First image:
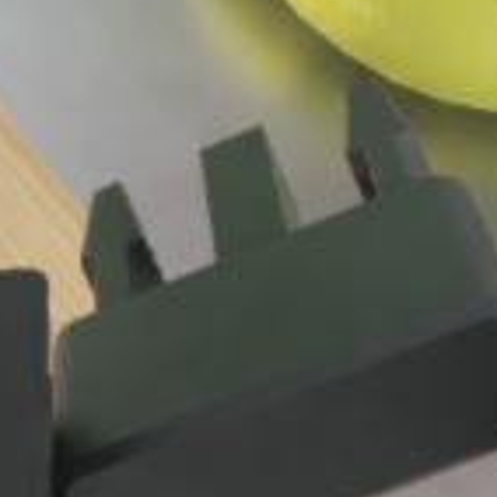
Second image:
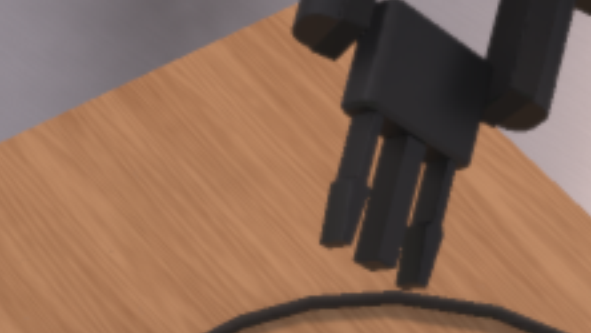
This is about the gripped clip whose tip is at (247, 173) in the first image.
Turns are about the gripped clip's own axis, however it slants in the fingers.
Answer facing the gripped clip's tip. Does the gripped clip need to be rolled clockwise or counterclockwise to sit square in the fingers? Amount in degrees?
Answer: counterclockwise, 23°
